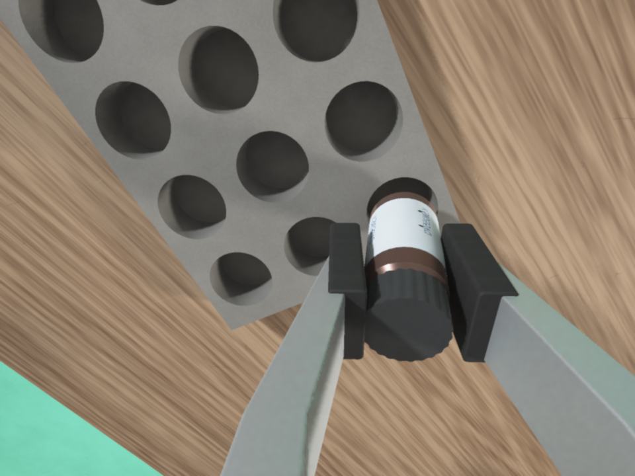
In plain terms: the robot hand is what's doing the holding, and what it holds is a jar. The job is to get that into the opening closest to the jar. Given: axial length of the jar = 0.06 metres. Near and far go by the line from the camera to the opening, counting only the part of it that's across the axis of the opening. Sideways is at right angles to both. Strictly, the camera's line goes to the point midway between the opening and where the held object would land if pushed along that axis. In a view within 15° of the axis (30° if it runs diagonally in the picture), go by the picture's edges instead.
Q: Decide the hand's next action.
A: Tilt the jar's tail end 10 degrees right and 4 degrees to the near side, pivoting on its leading end. Then slide it straight in.
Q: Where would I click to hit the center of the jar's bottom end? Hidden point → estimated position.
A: (402, 218)
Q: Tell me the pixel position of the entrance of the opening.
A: (402, 211)
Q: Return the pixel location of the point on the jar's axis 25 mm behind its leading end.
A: (403, 255)
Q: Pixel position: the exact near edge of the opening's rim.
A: (389, 180)
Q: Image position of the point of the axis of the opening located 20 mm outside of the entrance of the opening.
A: (410, 232)
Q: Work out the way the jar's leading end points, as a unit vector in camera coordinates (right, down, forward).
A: [0.17, -0.55, 0.82]
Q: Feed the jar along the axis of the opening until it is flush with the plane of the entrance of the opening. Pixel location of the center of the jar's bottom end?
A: (400, 212)
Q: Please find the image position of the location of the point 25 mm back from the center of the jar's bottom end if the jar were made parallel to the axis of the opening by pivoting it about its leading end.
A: (414, 247)
